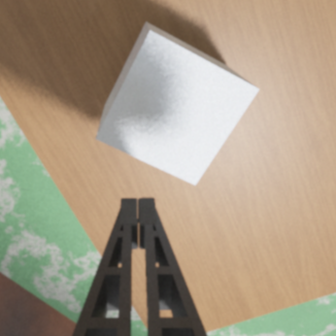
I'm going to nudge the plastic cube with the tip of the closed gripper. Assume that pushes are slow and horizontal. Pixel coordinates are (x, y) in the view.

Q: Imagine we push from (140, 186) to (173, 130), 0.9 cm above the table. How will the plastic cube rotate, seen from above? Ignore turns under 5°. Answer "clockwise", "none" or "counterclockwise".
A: counterclockwise
